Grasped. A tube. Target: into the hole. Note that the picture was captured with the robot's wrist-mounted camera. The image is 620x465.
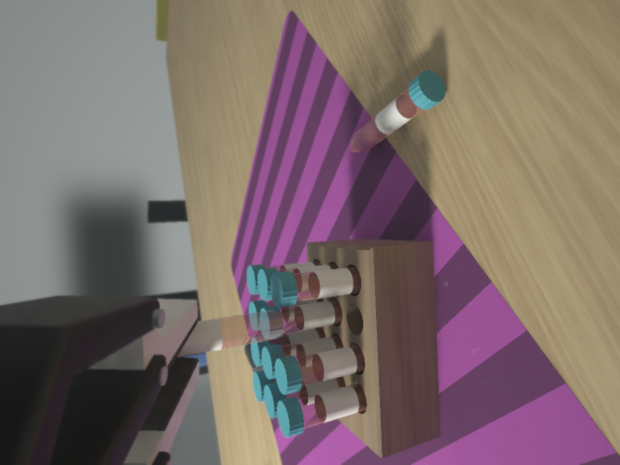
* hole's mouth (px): (354, 319)
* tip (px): (295, 320)
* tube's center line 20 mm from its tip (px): (249, 328)
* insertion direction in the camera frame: [0.90, -0.06, 0.43]
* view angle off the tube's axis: 67°
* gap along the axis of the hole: 28 mm
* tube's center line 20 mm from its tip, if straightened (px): (249, 328)
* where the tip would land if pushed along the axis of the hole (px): (353, 310)
